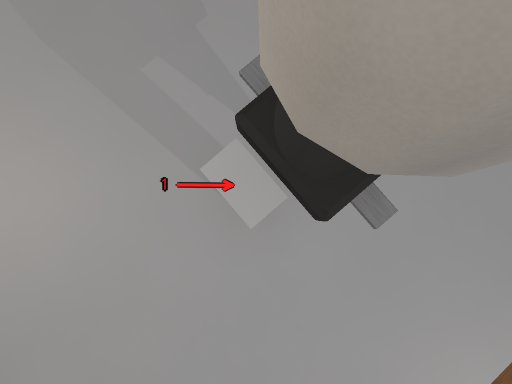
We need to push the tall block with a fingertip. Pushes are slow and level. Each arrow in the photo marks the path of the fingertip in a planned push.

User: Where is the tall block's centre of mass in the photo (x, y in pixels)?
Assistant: (246, 189)

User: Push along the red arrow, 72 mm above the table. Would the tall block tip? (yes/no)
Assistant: yes
